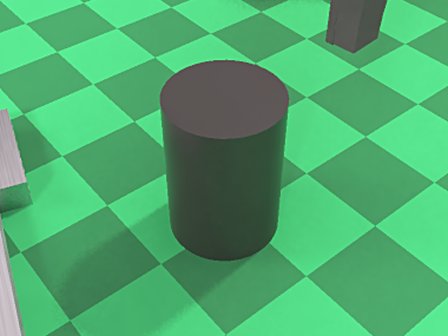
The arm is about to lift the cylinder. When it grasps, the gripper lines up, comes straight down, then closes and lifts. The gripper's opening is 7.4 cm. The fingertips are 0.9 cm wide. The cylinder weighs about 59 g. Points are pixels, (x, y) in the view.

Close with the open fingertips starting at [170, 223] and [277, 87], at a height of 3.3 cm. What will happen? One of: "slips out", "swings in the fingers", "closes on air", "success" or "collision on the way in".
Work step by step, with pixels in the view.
Way in: clear.
The fingers overlap it by 2.2 cm from their tips.
Width at the pads: 3.8 cm
Once gripped, the pads press on it head-on.
Weight: about 59 g
Center of mass: [224, 162], 0.1 cm horizontally from the middle of where it's gripped
The pads can hold that.
Answer: success
